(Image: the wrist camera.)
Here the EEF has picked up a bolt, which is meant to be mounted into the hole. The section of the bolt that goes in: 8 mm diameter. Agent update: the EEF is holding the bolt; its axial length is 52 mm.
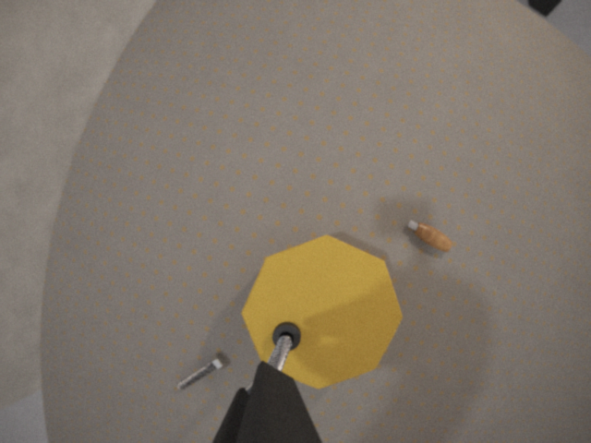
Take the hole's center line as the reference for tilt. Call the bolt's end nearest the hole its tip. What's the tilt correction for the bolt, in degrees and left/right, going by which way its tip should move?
5° left

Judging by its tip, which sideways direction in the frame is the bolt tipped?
Right

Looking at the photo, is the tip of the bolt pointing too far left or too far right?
It's pointing too far right.

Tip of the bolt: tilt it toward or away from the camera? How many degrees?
Away, 6°
